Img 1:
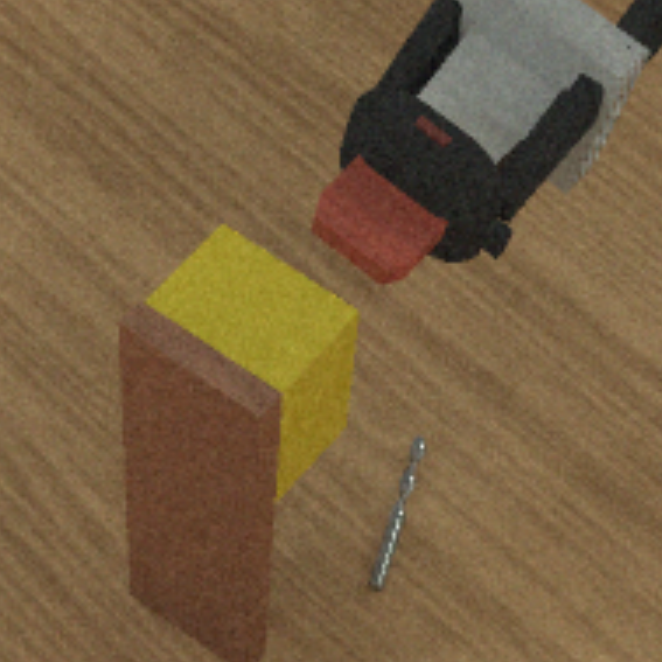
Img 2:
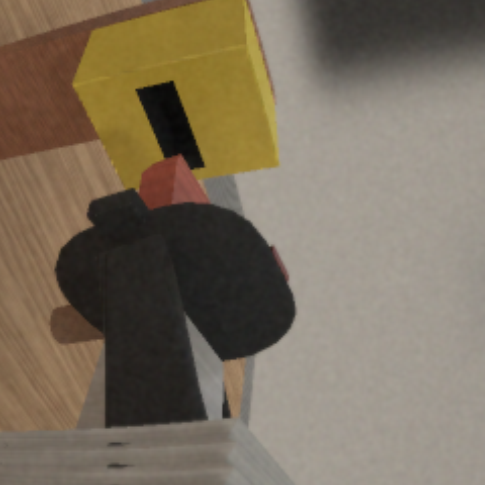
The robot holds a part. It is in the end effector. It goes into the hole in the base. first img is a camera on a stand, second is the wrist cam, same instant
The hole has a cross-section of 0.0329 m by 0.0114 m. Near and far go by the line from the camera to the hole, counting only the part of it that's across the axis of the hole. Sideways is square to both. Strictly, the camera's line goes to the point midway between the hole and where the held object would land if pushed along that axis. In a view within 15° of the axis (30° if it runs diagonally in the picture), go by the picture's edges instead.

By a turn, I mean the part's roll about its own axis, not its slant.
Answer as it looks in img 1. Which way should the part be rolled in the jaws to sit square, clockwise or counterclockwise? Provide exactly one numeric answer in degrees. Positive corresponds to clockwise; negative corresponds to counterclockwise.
-9
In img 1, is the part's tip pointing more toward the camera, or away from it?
Toward
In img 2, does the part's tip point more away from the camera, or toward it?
Away
